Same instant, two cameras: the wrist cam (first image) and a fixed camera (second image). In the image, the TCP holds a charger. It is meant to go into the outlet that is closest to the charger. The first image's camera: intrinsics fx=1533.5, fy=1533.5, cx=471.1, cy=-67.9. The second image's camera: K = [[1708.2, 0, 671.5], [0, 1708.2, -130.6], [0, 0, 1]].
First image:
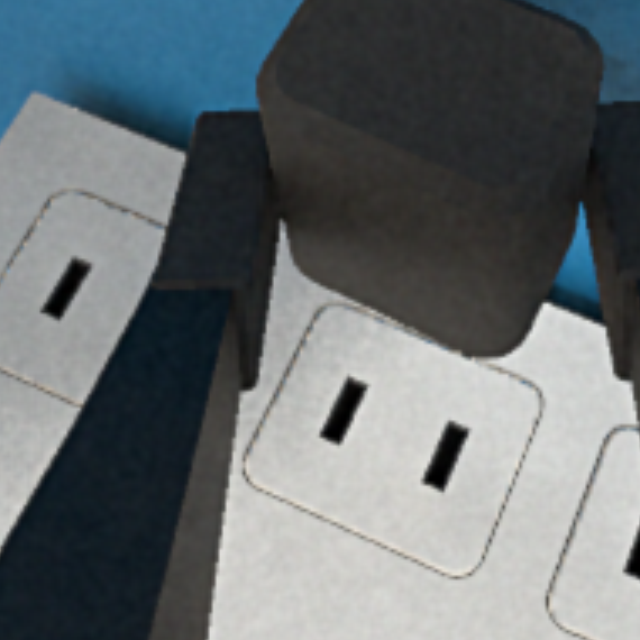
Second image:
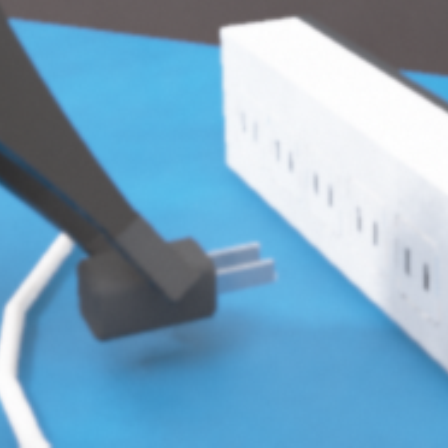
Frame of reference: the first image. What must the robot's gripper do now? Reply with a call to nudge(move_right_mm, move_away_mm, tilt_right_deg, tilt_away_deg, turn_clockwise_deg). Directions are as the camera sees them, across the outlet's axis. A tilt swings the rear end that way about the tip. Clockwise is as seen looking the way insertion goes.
nudge(-5.0, -3.6, 0, 0, -3)
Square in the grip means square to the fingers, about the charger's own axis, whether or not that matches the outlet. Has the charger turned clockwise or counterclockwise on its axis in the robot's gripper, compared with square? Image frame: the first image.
Clockwise
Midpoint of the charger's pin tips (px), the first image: (434,309)
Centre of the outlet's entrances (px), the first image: (394,432)
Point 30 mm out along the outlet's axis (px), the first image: (385,343)
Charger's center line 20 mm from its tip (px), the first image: (433,227)
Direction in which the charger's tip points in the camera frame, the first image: [-0.01, 0.57, 0.82]
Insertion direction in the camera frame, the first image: [-0.01, 0.56, 0.83]
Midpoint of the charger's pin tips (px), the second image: (267,262)
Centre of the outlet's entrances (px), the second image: (367,227)
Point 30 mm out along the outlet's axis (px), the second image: (264,247)
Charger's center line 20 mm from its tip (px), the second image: (196,277)
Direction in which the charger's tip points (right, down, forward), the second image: [0.85, -0.09, 0.51]
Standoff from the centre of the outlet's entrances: 28.7 mm
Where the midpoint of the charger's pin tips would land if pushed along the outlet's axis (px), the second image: (364,242)
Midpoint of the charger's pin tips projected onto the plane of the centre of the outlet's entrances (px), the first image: (436,398)
